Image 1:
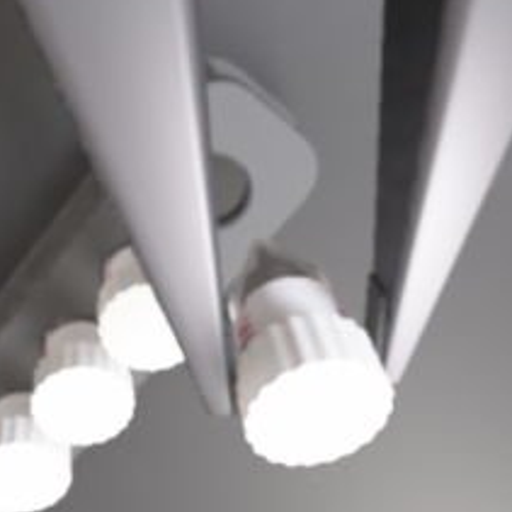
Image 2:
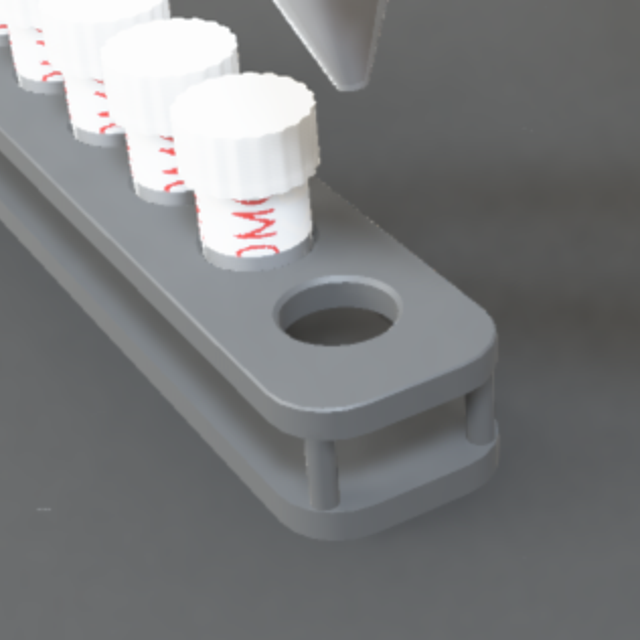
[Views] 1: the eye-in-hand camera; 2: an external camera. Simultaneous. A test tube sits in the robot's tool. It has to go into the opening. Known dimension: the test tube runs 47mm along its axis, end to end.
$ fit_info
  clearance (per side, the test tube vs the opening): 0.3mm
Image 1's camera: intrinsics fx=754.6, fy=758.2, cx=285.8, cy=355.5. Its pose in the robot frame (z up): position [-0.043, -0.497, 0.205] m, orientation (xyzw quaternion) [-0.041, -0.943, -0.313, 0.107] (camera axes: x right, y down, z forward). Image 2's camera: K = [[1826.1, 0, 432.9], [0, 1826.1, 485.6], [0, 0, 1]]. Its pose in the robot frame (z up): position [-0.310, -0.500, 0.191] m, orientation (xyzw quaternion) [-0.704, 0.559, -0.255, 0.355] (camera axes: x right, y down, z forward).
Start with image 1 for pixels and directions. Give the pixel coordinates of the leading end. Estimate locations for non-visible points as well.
[261, 248]
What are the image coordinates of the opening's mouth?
[210, 193]
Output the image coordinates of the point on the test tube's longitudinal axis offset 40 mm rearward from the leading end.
[309, 386]
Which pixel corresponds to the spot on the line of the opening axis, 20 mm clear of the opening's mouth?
[223, 228]
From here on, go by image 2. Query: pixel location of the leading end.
[352, 84]
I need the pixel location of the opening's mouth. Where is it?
[337, 309]
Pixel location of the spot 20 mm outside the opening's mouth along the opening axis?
[329, 204]
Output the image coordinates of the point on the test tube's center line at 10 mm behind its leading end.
[340, 21]
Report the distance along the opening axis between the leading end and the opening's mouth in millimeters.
43.6 mm
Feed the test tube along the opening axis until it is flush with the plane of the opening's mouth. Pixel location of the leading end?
[369, 328]
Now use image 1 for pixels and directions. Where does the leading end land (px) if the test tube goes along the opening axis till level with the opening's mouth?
[226, 165]
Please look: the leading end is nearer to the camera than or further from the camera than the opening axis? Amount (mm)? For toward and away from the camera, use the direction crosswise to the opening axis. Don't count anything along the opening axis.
Nearer, 5.3 mm
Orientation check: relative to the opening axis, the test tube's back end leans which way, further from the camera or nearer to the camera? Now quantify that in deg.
Further, 7 degrees
